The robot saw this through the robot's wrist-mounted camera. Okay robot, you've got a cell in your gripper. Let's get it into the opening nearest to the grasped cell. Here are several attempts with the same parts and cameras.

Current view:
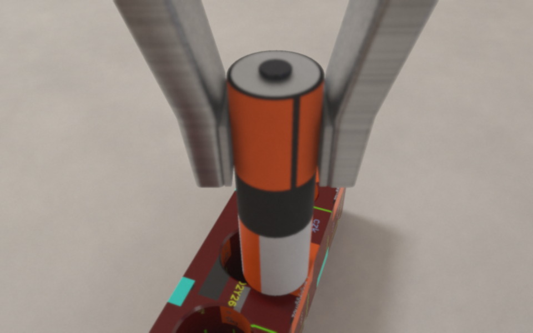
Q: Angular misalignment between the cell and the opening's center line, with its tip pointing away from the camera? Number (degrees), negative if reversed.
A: 0
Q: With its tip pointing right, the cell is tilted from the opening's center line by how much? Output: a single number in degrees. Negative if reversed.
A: 0
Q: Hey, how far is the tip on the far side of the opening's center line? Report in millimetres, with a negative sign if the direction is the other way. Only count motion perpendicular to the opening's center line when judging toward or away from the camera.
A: -7.9

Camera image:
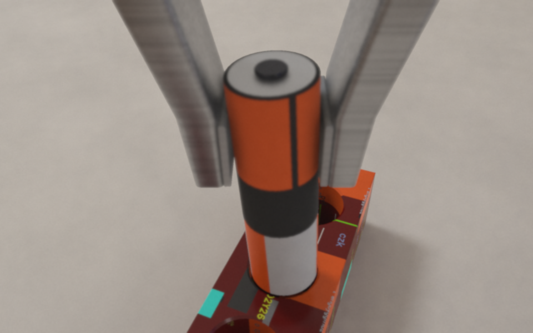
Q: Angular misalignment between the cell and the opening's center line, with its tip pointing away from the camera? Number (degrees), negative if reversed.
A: 0
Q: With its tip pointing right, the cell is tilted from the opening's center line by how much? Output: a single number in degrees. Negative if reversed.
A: 3
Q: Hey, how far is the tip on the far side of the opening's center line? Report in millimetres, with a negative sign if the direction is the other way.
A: -6.6

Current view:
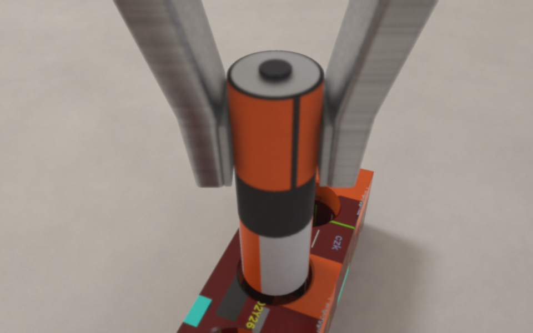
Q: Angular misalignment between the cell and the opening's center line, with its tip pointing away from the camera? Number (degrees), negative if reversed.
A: 0
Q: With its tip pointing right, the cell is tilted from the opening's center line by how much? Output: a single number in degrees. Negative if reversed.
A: 0
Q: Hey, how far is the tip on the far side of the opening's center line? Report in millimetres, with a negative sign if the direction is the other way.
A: 0.0

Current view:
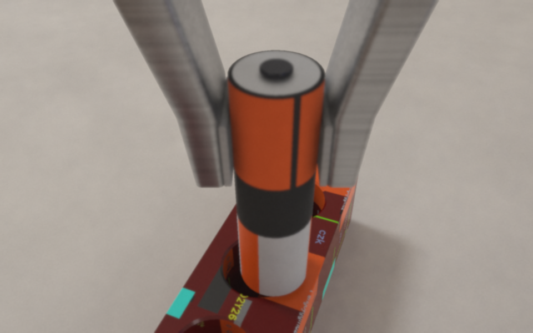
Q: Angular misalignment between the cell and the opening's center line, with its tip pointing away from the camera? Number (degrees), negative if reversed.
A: 0
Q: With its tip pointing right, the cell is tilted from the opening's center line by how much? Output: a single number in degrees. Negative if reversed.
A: -1
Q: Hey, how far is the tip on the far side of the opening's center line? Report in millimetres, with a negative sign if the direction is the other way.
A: -3.0
